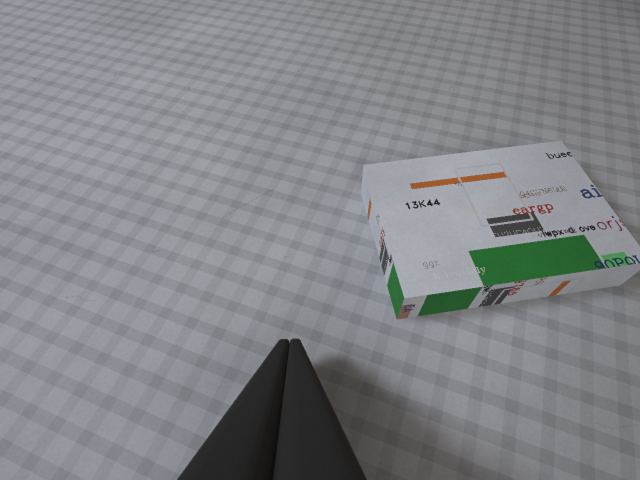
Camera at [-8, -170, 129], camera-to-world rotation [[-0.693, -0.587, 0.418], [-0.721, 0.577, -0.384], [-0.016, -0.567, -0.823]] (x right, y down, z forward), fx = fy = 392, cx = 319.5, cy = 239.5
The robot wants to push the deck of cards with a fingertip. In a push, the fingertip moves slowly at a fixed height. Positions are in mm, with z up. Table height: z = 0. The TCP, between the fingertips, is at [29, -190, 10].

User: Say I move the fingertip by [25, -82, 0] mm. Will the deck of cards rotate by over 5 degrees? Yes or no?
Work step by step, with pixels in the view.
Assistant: The push goes from [290, 350] to [398, 172].
In the view, it goes mostly up.
The center of mass is at [486, 222].
The push's line passes left of the center of mass.
Pushing up, left of the center of mass, turns it clockwise.
Answer: Yes

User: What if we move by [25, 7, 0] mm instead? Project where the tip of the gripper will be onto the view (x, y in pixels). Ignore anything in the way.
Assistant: [224, 313]

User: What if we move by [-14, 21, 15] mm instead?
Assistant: [259, 427]

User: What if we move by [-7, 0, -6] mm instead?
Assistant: [306, 372]

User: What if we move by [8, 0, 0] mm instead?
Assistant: [273, 332]

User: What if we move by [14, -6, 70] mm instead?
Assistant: [236, 147]
